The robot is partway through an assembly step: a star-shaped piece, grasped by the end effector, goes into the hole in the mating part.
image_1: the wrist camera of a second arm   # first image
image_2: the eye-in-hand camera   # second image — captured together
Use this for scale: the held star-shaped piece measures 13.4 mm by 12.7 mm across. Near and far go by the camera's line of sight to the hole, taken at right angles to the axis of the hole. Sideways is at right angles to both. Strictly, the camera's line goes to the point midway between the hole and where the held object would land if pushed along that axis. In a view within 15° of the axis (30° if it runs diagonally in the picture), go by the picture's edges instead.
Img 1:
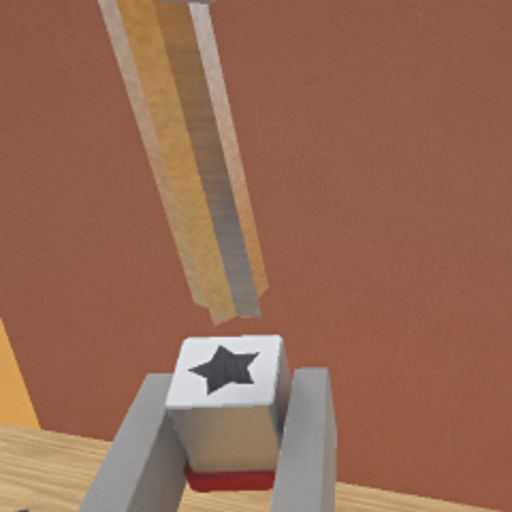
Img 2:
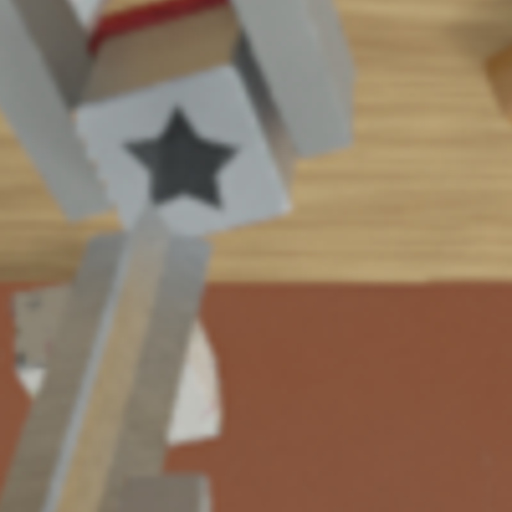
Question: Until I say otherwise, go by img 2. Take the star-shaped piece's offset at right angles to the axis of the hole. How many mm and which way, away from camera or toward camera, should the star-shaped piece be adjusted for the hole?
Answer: 5 mm toward the camera.

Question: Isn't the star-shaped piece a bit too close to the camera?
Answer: No

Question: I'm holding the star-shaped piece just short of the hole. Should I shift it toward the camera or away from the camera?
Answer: I should shift it toward the camera.
